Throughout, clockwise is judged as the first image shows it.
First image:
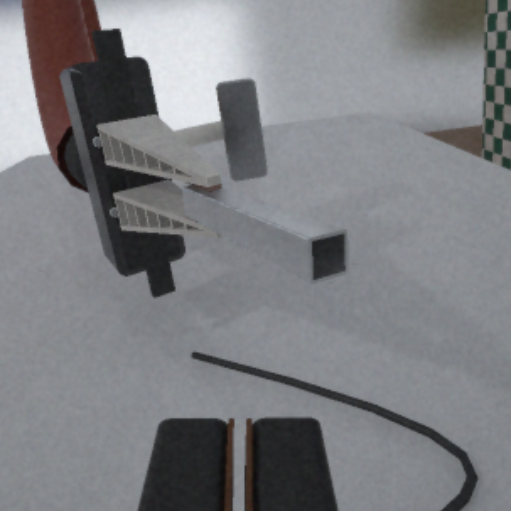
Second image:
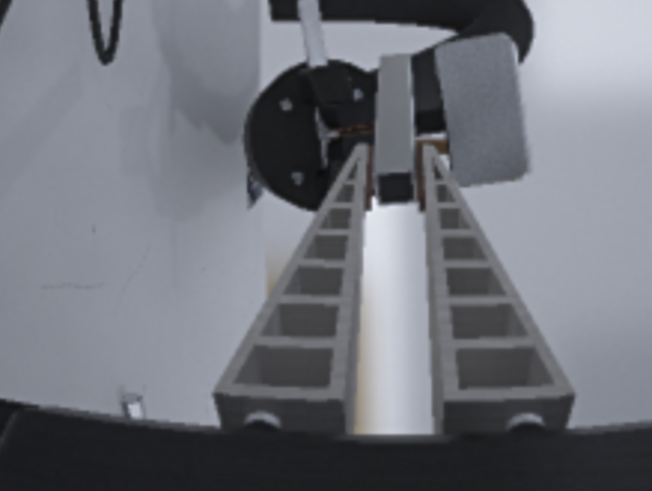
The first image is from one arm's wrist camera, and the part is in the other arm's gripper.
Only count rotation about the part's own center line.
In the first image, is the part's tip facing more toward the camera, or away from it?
Toward

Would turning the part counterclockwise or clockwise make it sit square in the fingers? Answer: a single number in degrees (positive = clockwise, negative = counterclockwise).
-6
